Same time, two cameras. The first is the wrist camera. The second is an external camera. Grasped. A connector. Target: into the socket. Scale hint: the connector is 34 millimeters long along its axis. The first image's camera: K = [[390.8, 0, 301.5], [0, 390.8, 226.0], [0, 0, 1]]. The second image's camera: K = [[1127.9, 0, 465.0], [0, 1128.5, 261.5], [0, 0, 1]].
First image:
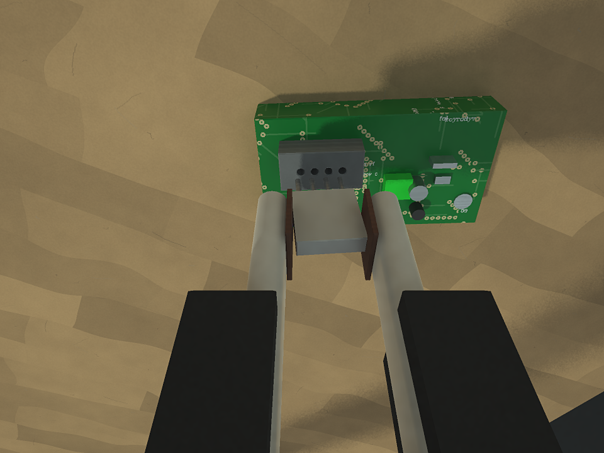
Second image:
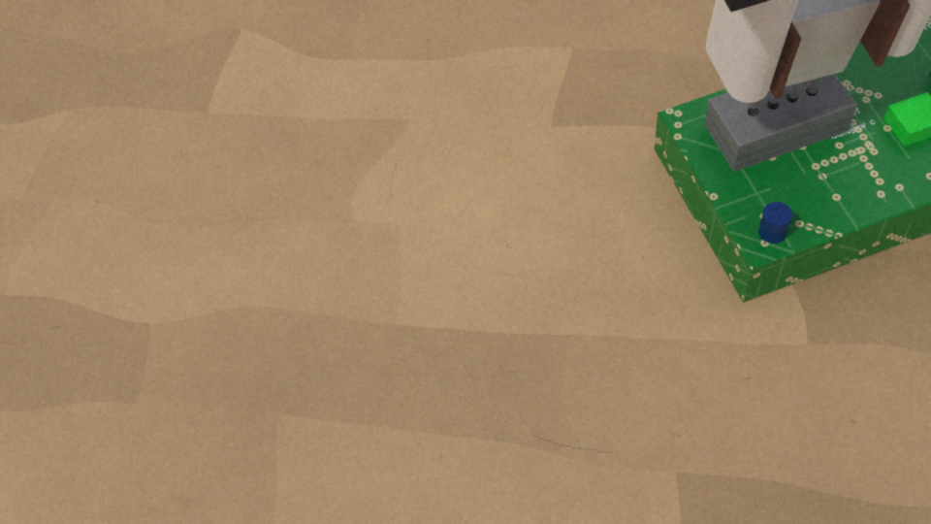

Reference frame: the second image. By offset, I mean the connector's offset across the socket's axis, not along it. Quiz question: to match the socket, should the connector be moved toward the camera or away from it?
Away from it
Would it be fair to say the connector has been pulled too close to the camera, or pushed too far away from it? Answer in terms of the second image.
pulled
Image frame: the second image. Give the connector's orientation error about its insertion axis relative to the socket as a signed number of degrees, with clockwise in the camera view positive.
2°
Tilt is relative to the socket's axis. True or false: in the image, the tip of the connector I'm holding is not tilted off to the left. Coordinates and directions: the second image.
False
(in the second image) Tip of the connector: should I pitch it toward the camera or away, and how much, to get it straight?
Toward, 2°
